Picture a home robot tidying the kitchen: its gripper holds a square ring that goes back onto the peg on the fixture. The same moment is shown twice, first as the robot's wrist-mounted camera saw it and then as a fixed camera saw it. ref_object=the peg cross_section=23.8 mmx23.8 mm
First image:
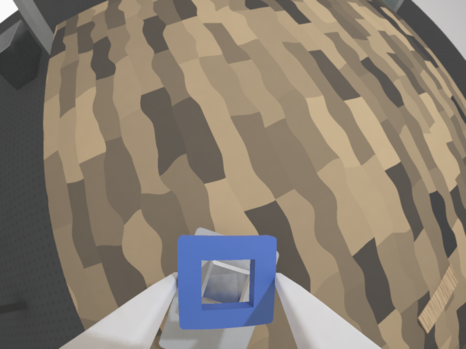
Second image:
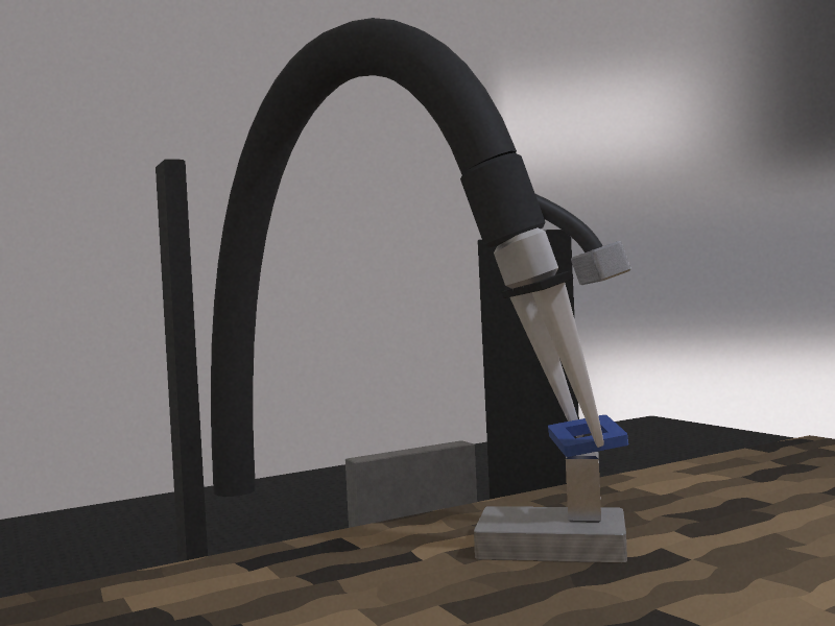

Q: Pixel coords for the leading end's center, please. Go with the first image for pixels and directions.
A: (225, 280)

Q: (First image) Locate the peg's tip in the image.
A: (225, 286)

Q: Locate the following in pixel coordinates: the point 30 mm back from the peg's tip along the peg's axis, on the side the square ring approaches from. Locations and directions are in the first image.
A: (226, 299)

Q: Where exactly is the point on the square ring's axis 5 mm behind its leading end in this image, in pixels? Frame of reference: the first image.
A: (227, 283)

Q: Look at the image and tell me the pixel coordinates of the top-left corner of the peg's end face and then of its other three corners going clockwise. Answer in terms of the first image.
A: (213, 264), (248, 274), (237, 307), (202, 296)

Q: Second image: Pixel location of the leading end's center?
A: (587, 440)

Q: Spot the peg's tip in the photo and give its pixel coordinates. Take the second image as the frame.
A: (582, 453)

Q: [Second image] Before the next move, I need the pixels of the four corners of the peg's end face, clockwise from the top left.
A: (568, 450), (595, 450), (595, 455), (568, 455)

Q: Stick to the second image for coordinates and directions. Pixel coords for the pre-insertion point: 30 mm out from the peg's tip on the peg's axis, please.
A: (580, 412)

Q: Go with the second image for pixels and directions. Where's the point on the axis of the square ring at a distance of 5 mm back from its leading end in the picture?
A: (586, 434)

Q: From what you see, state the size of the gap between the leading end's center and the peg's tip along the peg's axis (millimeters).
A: 9 mm

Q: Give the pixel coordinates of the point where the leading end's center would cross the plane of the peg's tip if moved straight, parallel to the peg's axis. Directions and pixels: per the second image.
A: (588, 452)

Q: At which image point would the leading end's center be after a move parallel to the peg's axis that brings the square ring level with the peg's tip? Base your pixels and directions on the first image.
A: (225, 277)

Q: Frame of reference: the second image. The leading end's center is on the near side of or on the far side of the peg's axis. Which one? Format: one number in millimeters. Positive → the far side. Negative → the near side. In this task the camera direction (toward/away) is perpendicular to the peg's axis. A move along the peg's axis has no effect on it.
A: 2

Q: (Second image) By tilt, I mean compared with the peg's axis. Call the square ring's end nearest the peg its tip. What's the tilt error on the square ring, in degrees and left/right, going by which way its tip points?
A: 4° right

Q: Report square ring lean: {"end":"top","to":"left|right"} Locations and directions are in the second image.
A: {"end":"top","to":"left"}

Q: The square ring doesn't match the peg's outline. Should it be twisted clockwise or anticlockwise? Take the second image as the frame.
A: clockwise

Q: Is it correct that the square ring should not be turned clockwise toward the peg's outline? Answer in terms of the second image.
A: No

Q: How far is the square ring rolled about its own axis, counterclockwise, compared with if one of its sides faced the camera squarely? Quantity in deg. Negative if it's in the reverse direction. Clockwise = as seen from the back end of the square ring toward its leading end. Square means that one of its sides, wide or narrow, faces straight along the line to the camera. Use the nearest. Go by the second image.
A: 16

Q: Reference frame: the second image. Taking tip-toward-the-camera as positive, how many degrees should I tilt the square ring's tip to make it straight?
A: 11 degrees

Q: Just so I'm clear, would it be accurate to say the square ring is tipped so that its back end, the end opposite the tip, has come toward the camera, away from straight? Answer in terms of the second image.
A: Yes

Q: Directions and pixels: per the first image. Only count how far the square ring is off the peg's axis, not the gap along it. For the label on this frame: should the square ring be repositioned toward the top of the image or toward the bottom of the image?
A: Bottom

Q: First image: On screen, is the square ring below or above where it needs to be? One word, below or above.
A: above

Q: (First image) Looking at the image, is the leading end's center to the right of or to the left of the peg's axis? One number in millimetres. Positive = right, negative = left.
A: 0
